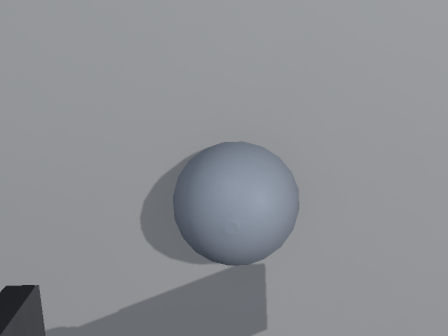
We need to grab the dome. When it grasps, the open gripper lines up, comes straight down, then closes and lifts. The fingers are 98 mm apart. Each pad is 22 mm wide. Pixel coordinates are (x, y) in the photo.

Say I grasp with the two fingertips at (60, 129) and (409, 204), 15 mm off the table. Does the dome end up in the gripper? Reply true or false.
false
